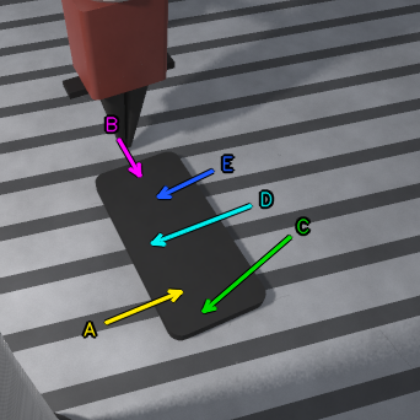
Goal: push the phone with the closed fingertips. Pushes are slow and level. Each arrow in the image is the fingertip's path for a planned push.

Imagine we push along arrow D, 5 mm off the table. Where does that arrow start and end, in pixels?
From (250, 206) to (153, 243)

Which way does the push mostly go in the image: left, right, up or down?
left

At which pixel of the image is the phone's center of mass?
(173, 235)

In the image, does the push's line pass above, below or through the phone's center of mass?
Through it

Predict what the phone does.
It slides along with almost no turn.
